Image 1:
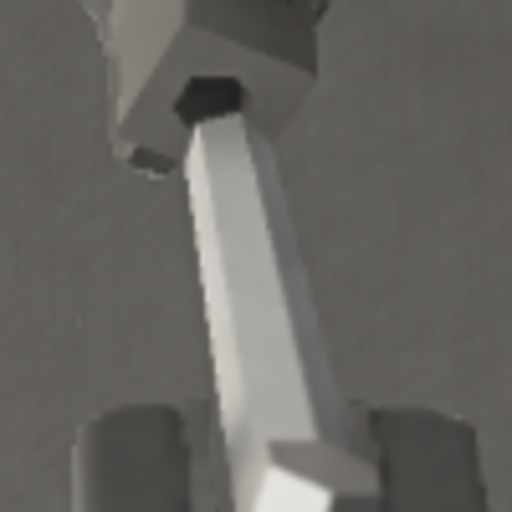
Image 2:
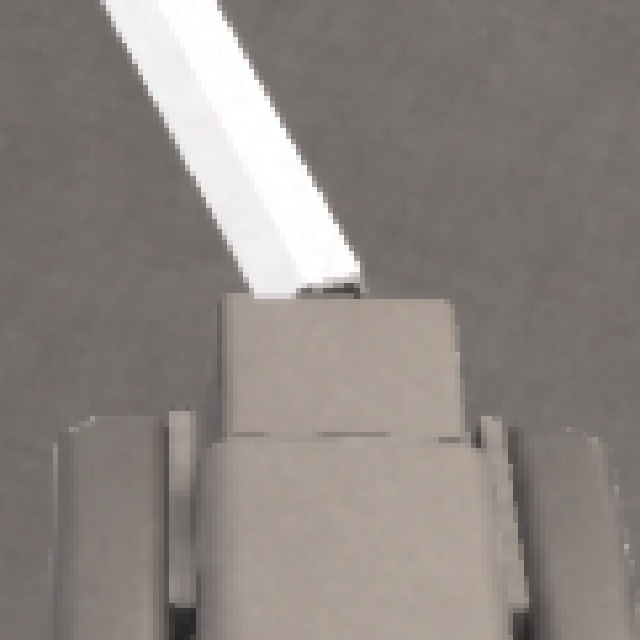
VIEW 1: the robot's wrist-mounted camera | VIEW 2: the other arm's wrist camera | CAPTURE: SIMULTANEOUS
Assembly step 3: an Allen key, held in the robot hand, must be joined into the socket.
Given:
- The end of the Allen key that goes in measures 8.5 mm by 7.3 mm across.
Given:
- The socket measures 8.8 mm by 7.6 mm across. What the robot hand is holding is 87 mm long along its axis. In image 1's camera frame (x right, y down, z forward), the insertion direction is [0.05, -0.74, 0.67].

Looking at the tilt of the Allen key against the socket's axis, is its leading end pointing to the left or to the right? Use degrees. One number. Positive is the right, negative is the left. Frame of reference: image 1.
-4
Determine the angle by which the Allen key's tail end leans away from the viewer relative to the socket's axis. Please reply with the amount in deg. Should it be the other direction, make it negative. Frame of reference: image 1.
-24
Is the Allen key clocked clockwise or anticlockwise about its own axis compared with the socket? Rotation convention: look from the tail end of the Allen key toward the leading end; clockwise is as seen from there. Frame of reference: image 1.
Anticlockwise
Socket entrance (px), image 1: x=215, y=106
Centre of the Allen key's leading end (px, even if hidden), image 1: x=227, y=151
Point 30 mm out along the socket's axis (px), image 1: x=207, y=322
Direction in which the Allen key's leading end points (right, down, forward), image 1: [-0.01, -0.40, 0.92]
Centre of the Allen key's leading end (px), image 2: x=321, y=311
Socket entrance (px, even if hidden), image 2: x=325, y=363
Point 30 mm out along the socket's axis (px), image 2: x=307, y=47
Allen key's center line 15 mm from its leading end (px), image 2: x=234, y=147
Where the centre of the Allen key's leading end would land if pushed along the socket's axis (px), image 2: x=325, y=376
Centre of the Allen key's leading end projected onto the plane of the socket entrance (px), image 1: x=228, y=113
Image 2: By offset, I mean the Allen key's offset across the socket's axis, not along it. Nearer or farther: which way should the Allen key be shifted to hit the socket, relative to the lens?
Nearer
